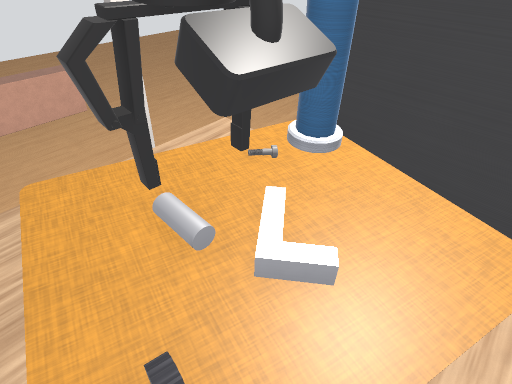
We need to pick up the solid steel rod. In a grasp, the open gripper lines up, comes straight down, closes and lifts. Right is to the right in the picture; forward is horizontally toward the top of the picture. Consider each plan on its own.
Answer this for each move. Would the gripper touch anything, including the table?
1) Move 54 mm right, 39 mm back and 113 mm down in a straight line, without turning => Yes.
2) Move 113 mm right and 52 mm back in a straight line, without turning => No.
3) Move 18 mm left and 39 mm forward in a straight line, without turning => No.
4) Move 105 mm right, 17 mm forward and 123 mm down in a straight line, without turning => Yes.
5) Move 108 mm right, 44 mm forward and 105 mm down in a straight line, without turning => Yes.
